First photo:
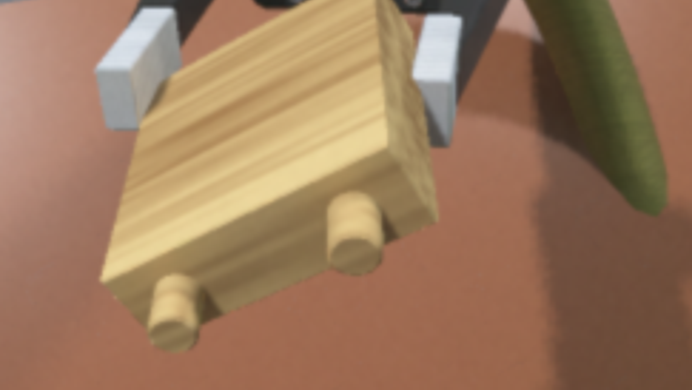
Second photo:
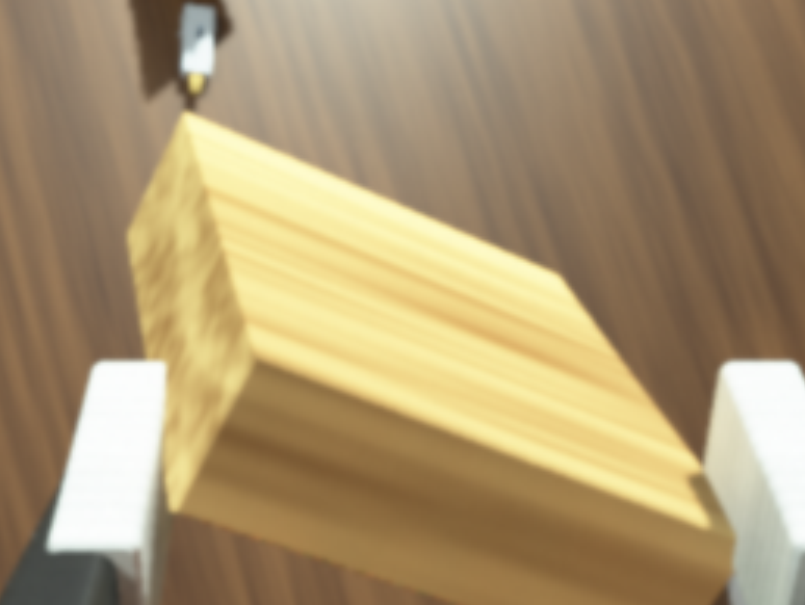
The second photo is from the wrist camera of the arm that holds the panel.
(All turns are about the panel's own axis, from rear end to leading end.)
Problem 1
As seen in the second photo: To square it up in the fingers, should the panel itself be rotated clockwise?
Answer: No
